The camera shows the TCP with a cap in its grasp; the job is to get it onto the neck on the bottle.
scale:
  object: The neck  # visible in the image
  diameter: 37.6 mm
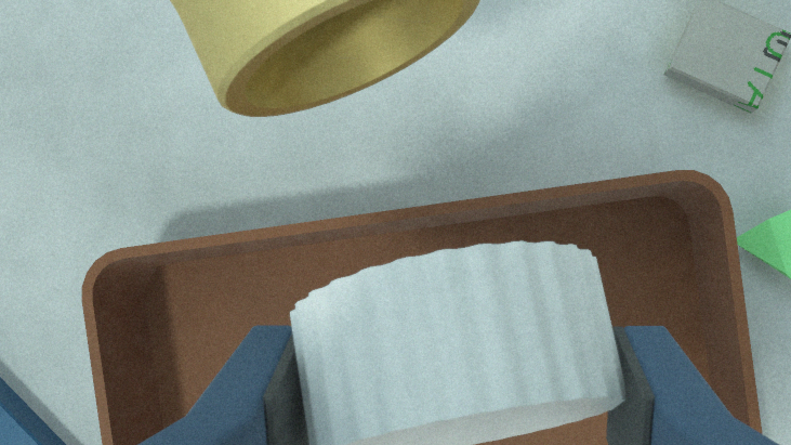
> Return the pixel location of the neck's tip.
x=355, y=52

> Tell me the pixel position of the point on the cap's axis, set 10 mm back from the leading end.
x=457, y=364

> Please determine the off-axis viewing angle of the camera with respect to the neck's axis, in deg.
72.8

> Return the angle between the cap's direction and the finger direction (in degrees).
57.8

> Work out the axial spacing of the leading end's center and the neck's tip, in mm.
33

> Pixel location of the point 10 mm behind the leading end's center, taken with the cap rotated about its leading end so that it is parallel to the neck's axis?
x=474, y=359

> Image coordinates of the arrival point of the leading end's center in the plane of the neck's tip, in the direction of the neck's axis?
x=344, y=75

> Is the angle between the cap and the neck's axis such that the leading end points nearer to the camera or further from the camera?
further

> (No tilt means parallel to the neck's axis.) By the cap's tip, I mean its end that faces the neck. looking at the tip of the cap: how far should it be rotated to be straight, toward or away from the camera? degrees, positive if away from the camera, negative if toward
-12.1°

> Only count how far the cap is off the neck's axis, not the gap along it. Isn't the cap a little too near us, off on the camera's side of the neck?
No

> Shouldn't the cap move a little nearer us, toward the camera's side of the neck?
Yes

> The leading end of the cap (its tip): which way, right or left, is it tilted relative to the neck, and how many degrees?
Right, 13.3°
